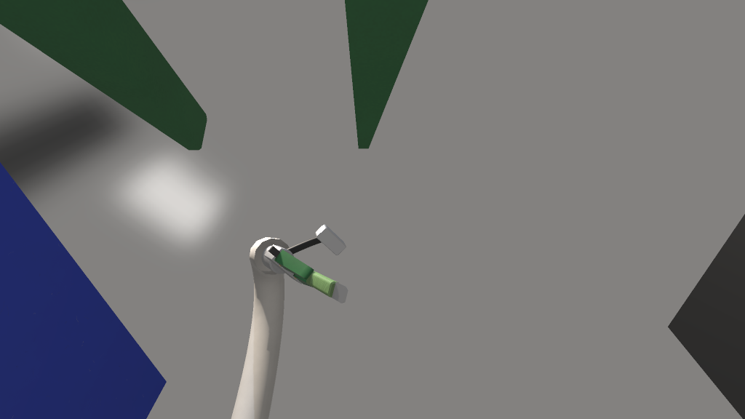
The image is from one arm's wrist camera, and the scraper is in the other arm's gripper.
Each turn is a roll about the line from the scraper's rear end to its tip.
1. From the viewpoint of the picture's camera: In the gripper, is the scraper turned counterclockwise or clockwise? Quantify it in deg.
Counterclockwise, 27 degrees

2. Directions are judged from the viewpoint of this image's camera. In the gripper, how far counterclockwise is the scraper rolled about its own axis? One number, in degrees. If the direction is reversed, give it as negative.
27

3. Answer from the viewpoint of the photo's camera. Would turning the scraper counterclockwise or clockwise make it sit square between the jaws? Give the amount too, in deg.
Clockwise, 27 degrees
